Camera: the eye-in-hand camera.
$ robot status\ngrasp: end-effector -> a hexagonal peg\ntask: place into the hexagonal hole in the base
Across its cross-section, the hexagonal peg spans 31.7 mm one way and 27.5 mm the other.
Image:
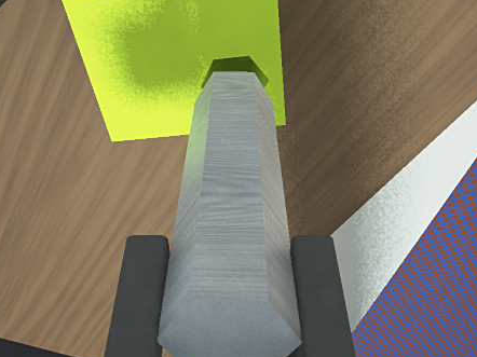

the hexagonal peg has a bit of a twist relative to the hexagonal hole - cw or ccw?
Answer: cw
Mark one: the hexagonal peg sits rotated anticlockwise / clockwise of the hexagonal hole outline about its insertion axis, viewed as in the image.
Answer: clockwise
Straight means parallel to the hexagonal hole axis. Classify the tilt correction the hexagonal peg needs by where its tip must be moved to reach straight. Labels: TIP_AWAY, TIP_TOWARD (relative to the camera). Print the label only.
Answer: TIP_TOWARD
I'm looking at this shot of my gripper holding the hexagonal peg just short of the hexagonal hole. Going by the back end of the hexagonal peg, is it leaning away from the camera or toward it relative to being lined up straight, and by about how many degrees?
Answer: Toward the camera, 5°
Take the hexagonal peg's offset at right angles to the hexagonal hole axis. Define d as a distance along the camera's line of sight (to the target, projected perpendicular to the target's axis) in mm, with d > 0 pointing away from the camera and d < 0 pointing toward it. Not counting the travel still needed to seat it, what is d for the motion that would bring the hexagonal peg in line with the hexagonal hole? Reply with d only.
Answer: 8.8
